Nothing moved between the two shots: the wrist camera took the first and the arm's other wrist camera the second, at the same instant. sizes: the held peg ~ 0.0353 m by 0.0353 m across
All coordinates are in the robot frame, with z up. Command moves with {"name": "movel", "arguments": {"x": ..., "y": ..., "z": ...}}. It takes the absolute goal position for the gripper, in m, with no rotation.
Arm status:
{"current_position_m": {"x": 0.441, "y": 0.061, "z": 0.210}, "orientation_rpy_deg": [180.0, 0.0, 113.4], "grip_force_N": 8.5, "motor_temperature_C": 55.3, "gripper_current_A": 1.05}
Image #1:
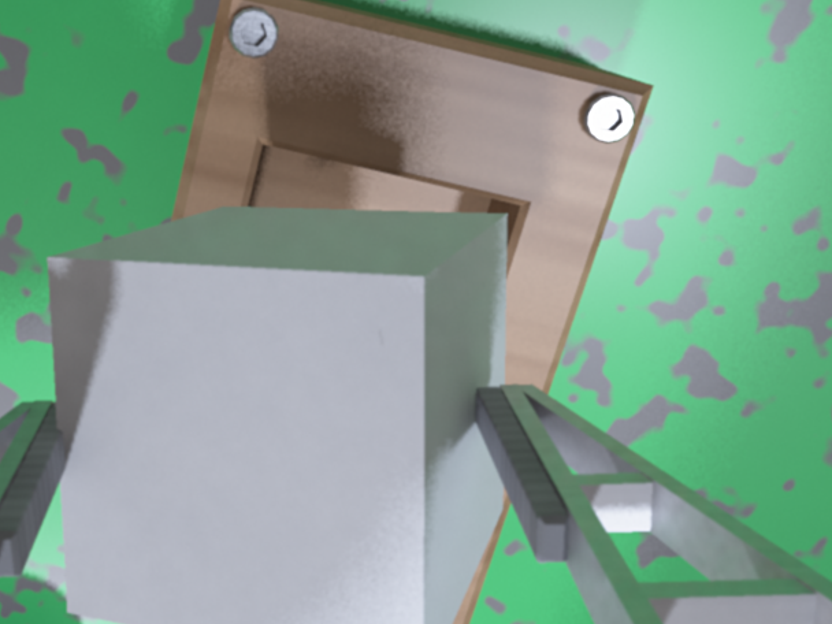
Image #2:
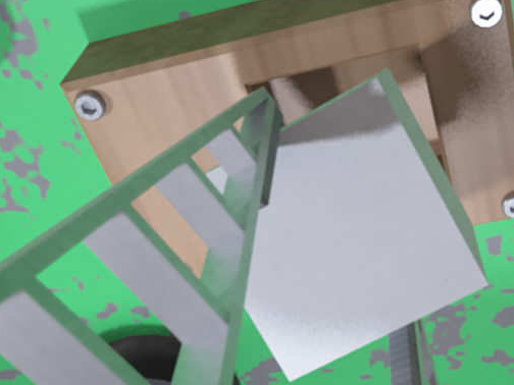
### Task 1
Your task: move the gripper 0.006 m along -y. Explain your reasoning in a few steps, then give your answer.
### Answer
Now at {"x": 0.441, "y": 0.061, "z": 0.210}
Move by {"x": 0.000, "y": -0.006, "z": 0.000}
x: 0.441 + 0.000 = 0.441
y: 0.061 - 0.006 = 0.055
z: 0.210 + 0.000 = 0.210
Answer: {"name": "movel", "arguments": {"x": 0.441, "y": 0.055, "z": 0.210}}
